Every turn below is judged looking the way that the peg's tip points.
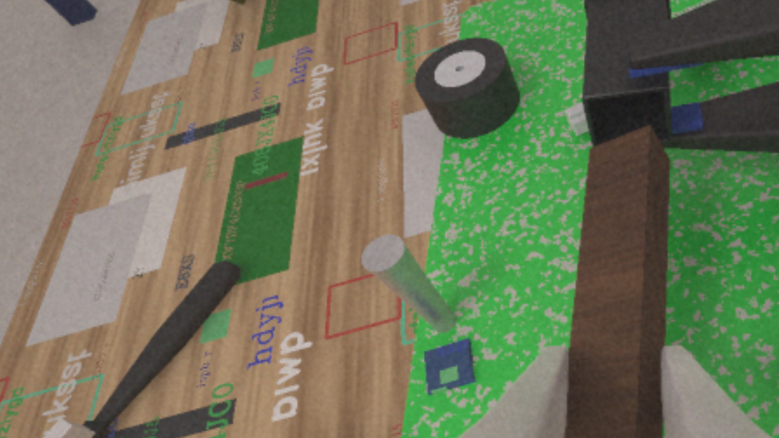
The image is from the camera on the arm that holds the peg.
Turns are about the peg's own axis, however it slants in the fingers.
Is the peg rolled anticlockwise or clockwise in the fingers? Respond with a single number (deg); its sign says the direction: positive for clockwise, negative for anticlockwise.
-28.7
